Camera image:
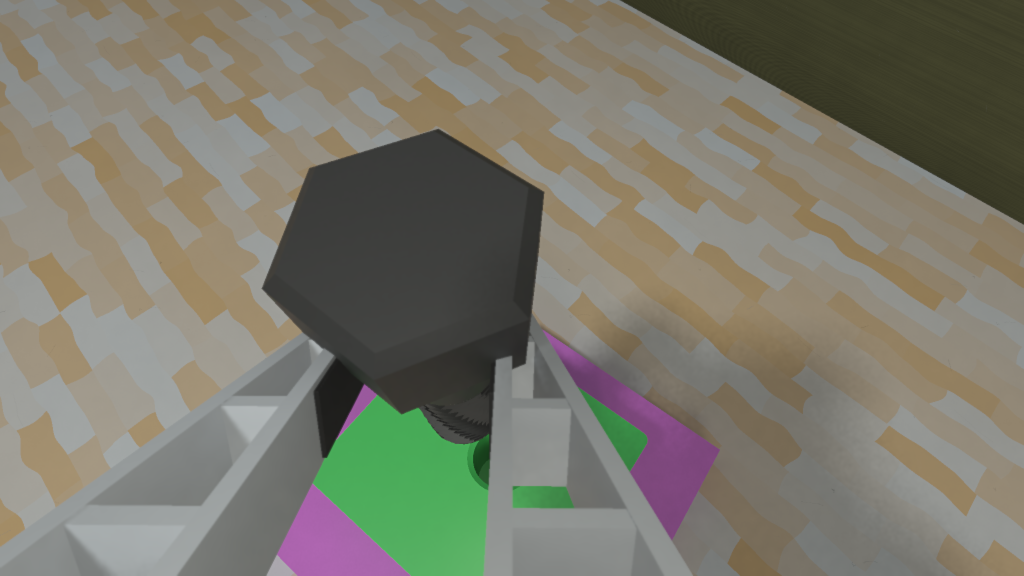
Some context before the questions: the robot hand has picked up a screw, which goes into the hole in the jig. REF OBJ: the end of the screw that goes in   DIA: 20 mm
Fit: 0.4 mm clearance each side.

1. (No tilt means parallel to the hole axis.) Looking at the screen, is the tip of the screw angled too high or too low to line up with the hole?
Too high

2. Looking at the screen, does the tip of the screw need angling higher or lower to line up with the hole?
Lower

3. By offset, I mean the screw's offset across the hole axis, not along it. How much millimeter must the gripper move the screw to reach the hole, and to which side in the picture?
9.0 mm to the right

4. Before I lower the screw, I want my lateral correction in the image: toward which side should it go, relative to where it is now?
The right.

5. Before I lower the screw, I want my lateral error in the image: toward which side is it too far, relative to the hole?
The left.
